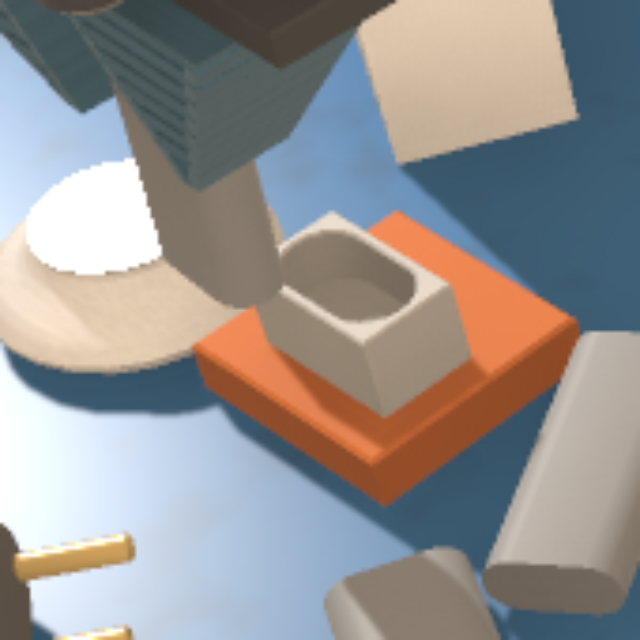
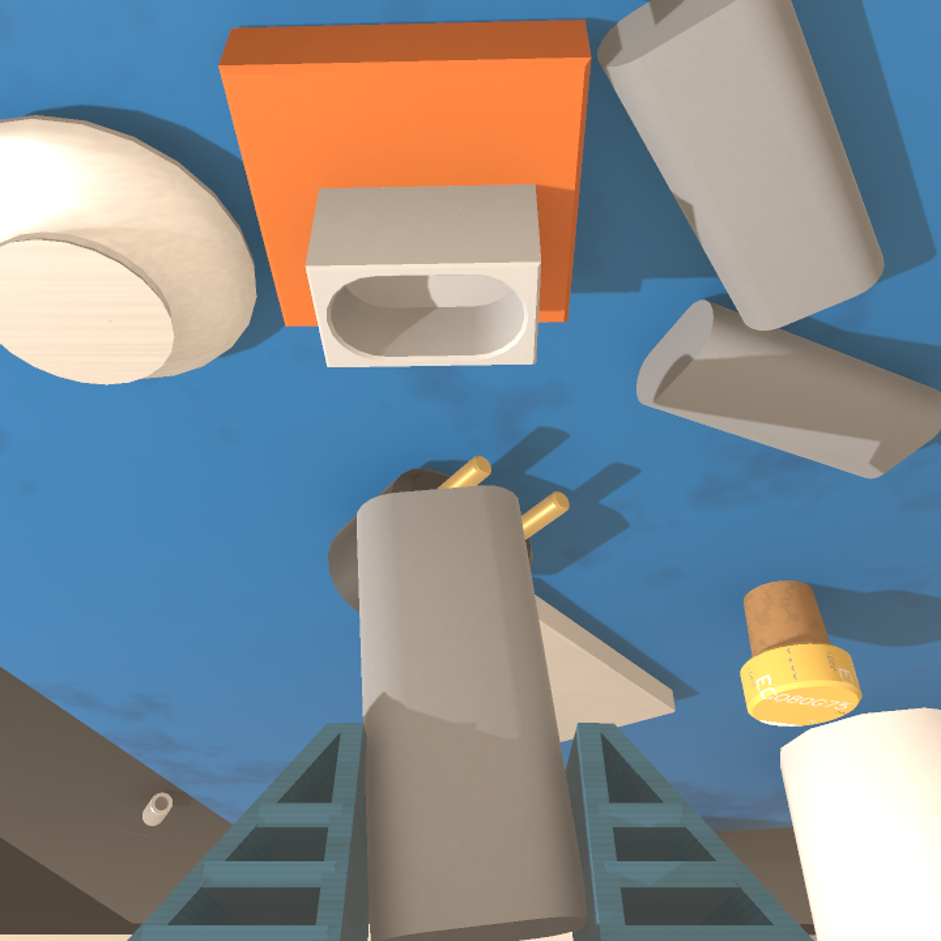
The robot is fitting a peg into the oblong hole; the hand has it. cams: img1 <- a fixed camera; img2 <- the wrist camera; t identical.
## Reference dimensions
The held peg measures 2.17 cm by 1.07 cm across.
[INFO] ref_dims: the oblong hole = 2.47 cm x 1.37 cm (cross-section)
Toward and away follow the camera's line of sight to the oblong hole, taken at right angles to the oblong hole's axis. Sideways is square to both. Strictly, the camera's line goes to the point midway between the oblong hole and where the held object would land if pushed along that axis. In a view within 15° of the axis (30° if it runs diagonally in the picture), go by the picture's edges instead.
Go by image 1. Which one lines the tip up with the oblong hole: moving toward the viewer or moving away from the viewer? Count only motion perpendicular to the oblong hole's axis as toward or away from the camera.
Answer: Away
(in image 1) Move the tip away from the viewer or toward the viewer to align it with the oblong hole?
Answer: Away
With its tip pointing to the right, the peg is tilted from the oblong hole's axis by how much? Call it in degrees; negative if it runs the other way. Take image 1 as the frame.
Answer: -2
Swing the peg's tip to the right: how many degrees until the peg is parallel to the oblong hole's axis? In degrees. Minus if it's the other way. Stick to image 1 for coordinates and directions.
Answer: +2
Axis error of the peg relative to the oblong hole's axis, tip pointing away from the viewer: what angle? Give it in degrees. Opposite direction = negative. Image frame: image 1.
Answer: +6
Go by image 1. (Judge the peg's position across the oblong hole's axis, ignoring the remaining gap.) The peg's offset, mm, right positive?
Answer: -16.4 mm
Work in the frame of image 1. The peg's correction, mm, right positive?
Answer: 16.4 mm
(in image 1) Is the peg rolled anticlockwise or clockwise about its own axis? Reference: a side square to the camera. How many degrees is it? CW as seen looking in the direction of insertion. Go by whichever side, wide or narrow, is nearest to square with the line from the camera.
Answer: Anticlockwise, 27 deg
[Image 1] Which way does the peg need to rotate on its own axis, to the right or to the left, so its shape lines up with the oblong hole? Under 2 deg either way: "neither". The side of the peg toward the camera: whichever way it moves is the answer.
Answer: neither
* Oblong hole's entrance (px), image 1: (346, 275)
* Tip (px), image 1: (222, 263)
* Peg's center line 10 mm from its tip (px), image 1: (209, 216)
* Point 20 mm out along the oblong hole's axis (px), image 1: (316, 178)
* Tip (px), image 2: (438, 512)
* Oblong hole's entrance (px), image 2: (427, 320)
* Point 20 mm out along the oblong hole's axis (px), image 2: (422, 441)
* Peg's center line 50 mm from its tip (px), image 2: (481, 929)
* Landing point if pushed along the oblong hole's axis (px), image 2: (441, 417)
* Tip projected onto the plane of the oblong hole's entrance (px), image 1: (250, 344)
